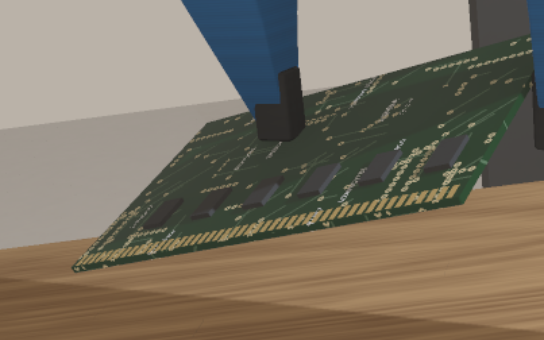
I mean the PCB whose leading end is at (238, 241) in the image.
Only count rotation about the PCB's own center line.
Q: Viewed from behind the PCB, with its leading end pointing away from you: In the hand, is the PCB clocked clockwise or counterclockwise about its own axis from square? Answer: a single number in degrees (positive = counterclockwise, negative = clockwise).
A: -14.4
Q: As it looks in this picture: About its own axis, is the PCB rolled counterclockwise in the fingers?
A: Yes
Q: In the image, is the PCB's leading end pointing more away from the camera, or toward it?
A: Toward
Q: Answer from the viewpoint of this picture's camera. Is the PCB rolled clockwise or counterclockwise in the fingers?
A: Counterclockwise
